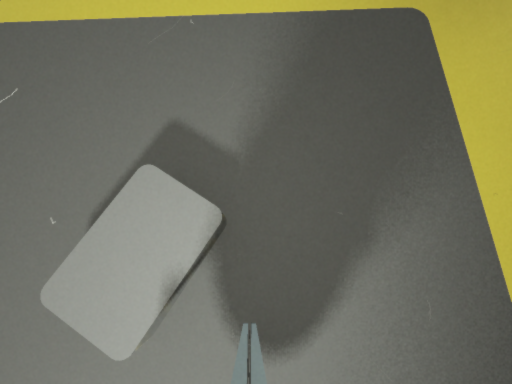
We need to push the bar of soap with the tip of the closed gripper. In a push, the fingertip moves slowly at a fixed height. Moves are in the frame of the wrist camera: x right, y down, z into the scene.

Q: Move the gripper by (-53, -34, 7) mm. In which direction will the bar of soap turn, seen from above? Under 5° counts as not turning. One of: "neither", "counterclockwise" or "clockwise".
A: neither

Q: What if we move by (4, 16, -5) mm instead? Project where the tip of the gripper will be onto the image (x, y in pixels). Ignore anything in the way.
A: (257, 363)
